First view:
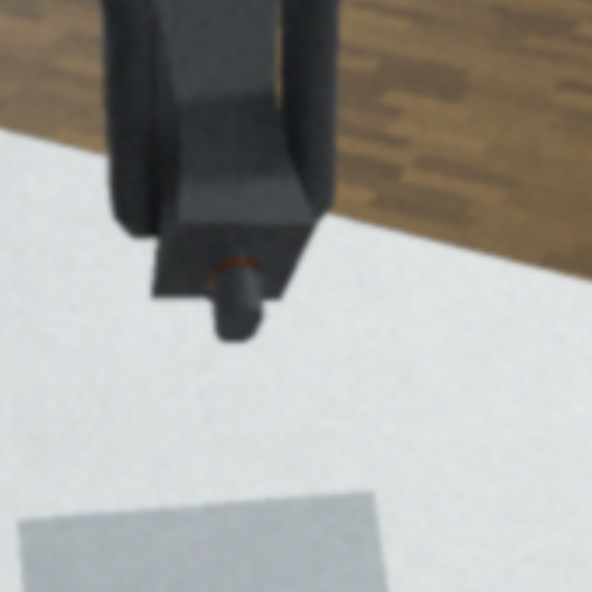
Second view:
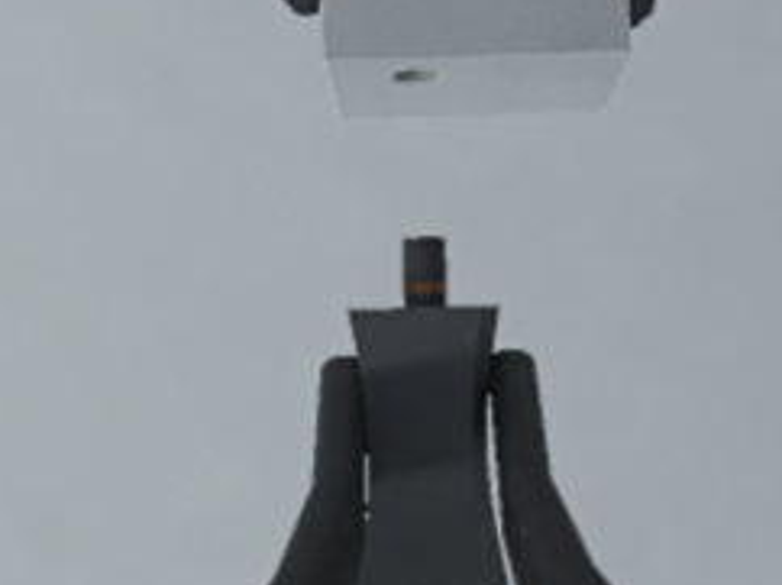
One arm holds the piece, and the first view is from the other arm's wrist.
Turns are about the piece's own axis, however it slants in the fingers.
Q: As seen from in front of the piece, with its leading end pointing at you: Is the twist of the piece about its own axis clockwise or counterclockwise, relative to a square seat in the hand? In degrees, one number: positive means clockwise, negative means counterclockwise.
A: 10
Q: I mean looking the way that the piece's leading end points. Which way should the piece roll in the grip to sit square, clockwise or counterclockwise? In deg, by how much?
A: clockwise, 10 degrees
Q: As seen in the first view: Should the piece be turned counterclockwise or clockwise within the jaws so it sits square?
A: counterclockwise
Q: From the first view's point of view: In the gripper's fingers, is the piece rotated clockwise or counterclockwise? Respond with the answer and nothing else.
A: clockwise
